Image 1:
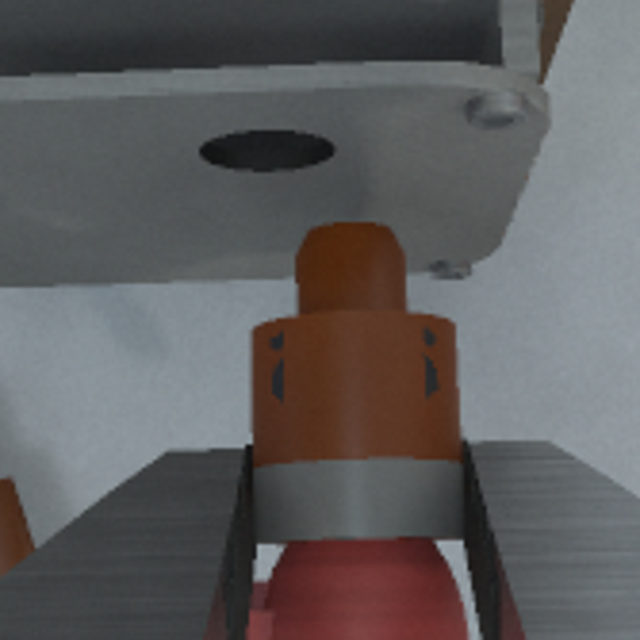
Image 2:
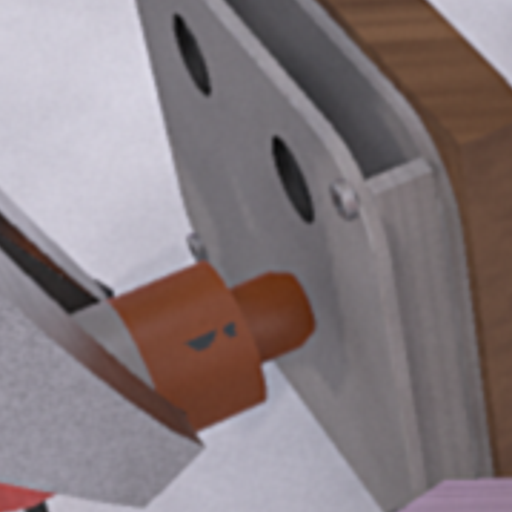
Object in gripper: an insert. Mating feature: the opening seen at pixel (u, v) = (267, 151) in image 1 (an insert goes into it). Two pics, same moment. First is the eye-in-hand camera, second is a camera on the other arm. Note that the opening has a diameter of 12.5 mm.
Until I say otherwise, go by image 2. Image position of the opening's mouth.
(292, 180)
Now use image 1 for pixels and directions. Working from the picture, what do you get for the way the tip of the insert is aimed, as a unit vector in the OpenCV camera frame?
[-0.02, -0.98, 0.21]
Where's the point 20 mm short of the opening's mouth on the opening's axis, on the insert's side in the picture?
(271, 368)
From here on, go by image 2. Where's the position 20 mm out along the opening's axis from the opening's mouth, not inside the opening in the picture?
(150, 238)
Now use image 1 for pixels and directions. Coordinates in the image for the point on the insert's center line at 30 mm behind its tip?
(359, 536)
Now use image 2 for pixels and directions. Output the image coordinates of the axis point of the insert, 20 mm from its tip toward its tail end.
(160, 363)
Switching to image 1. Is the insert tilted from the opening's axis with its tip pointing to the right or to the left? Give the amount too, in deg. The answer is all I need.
0.0 degrees
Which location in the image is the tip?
(349, 232)
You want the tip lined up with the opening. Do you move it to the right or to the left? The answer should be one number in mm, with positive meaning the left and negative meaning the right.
8
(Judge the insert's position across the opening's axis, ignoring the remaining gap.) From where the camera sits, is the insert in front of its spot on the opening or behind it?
behind
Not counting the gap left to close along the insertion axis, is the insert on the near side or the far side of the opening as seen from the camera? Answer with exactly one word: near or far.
far
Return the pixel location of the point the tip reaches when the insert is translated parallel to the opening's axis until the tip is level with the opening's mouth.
(348, 190)
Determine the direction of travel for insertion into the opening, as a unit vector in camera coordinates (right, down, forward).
[-0.02, -0.98, 0.21]
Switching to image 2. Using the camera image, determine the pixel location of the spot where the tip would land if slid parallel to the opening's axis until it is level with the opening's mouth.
(331, 289)
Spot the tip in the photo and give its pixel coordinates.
(301, 302)
